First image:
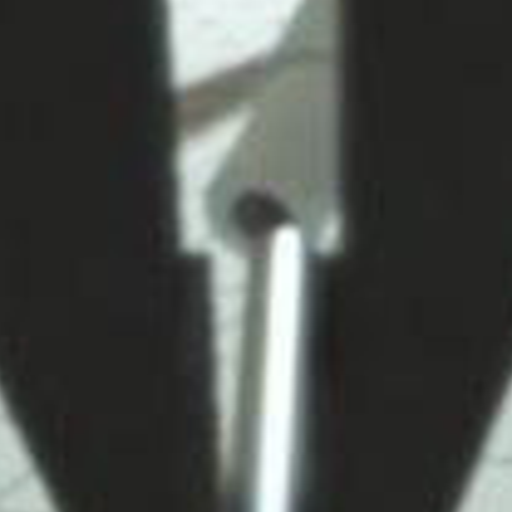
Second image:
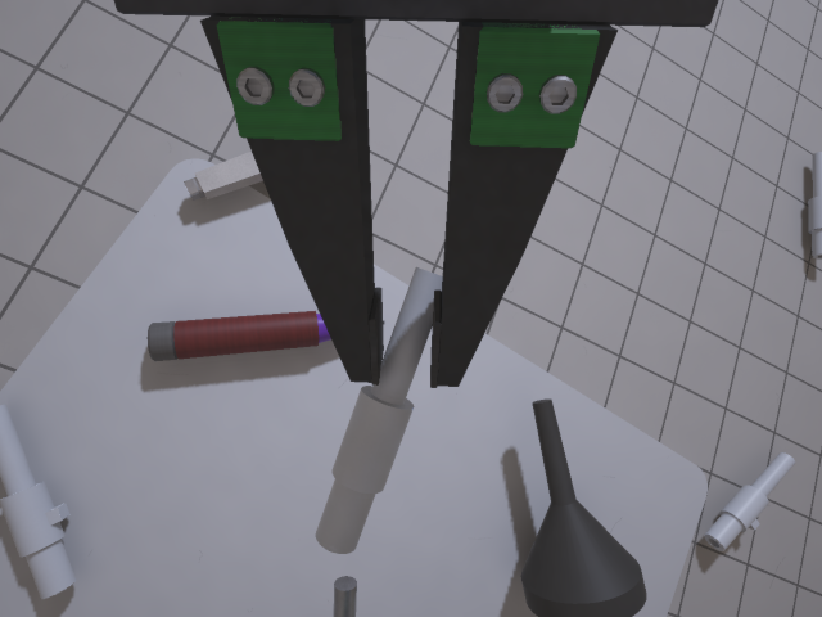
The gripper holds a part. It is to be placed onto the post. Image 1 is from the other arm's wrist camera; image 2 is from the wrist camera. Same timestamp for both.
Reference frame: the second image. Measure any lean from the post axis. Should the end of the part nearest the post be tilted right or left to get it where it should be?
right

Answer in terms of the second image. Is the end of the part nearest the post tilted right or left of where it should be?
left

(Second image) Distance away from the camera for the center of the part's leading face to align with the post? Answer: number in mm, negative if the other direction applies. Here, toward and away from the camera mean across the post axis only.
-2

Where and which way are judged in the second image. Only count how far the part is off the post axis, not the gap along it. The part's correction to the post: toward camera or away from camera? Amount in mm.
Toward camera, 2 mm.

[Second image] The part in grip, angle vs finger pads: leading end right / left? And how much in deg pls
17° left
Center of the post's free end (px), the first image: (282, 260)
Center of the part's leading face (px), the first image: (260, 218)
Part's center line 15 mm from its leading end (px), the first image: (309, 129)
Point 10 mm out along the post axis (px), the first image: (285, 202)
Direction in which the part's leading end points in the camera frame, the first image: [-0.28, 0.60, -0.75]
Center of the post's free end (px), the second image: (345, 583)
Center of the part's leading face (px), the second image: (335, 540)
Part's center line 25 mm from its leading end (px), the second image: (367, 453)
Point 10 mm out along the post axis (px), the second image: (346, 547)
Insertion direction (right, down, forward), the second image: [-0.04, 1.00, 0.09]
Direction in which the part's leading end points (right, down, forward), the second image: [-0.34, 0.94, 0.08]
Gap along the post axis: 11 mm
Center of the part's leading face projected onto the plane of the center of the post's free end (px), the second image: (334, 580)
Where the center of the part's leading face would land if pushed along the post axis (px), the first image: (255, 283)
